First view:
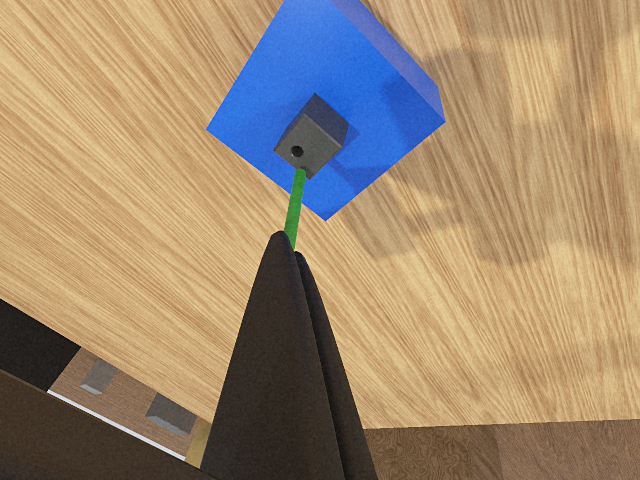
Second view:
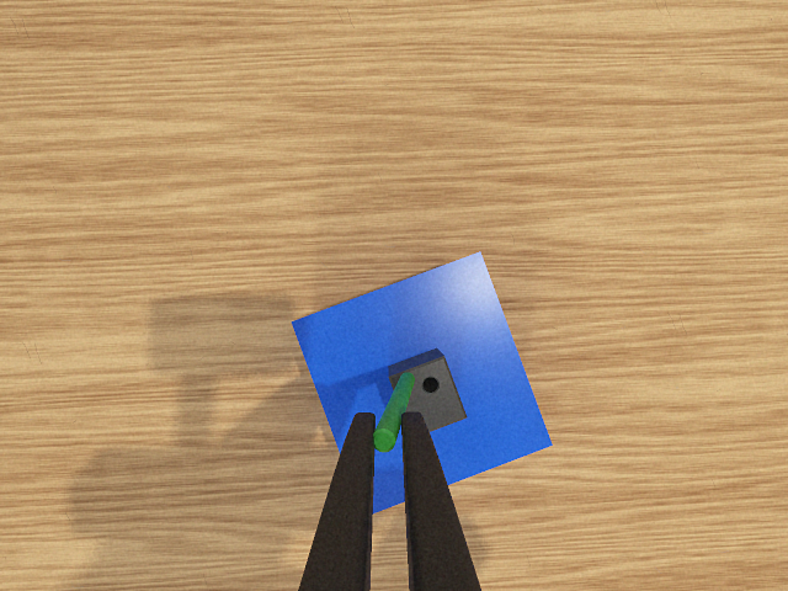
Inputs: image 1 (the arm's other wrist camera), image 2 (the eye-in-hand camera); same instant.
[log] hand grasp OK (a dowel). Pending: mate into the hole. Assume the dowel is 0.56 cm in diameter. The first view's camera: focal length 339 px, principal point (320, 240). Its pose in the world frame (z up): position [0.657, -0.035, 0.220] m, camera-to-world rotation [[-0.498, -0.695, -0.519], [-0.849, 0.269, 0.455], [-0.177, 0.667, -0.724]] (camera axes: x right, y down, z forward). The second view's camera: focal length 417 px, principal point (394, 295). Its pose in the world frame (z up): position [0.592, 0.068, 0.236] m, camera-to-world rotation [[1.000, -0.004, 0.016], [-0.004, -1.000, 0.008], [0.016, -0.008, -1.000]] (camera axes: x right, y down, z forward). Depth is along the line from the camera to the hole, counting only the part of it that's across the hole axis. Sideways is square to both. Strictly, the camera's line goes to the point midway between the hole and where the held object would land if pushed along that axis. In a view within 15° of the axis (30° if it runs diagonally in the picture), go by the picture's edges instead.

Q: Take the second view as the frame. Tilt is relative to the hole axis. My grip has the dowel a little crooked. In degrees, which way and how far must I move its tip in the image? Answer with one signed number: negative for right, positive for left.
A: 8°
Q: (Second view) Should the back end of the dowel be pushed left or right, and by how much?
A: Right, 8°
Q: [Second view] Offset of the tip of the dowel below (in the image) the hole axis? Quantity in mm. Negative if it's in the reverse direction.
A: -2.9
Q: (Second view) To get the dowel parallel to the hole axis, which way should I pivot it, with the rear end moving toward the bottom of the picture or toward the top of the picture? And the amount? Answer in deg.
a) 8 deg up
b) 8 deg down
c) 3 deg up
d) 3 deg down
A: c
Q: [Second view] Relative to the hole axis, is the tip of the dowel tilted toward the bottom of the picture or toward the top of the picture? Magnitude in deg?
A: up, 3 deg
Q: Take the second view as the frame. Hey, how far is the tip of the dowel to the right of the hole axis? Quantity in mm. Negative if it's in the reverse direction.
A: -9.0
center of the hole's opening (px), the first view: (297, 151)
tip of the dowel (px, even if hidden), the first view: (300, 172)
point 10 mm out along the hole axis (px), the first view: (292, 162)
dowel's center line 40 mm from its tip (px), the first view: (290, 232)
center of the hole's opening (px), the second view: (430, 385)
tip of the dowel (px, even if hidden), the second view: (407, 379)
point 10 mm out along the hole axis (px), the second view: (433, 391)
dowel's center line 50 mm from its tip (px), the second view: (389, 425)
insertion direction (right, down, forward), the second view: [-0.02, 0.01, 1.00]
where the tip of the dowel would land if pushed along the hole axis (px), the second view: (407, 377)
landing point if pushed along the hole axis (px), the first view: (301, 169)
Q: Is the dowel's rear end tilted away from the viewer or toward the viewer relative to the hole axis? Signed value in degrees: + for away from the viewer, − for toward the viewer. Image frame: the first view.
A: 3
